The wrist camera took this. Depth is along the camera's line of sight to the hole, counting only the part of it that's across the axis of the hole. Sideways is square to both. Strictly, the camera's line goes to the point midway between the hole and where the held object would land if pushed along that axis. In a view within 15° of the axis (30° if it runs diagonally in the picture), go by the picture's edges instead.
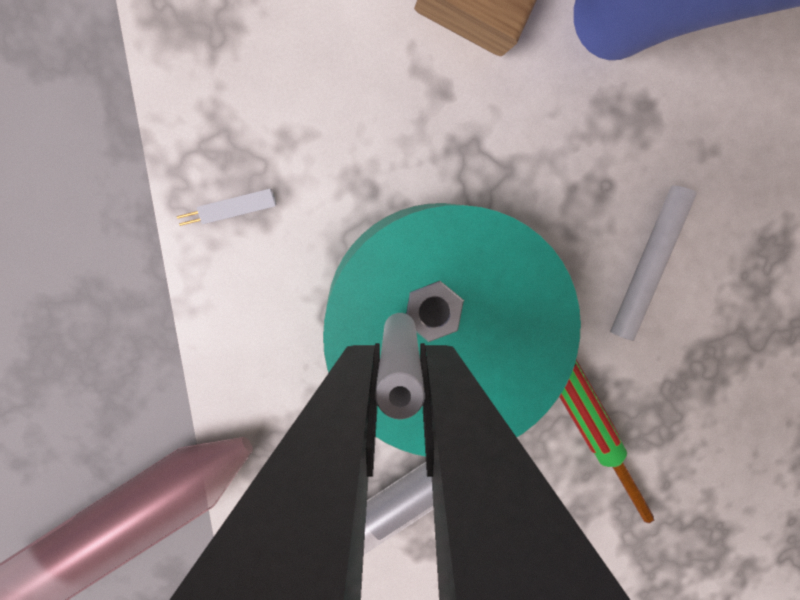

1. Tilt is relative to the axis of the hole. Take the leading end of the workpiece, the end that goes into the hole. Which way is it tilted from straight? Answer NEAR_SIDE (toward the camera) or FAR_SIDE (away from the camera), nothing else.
FAR_SIDE

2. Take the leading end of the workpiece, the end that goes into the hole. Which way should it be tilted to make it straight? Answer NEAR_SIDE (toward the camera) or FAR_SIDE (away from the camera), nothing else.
NEAR_SIDE

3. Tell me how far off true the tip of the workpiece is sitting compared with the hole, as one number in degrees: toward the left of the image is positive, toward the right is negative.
-4°

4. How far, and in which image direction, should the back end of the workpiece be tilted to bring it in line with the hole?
4° to the right

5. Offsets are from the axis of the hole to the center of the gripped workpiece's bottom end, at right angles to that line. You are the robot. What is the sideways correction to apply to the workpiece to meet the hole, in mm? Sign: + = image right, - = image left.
+11.6 mm
